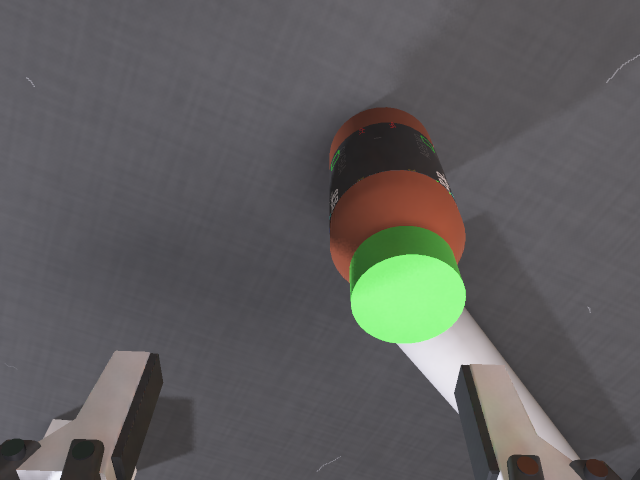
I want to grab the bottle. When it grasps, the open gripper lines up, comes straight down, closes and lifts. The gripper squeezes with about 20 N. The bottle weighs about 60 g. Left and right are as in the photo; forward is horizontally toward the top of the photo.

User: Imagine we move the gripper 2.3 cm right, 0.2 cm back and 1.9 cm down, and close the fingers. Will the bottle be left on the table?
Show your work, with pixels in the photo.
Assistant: Open fingertips: (252, 326) and (518, 336)
Their height above the table: 6.4 cm
Way in: clear.
Between the pads: nothing. They close 0.6 cm to the side of it.
Answer: Yes.

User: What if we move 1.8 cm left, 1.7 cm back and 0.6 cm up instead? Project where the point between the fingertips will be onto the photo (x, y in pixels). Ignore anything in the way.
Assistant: (247, 429)

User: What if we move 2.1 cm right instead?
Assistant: (387, 373)
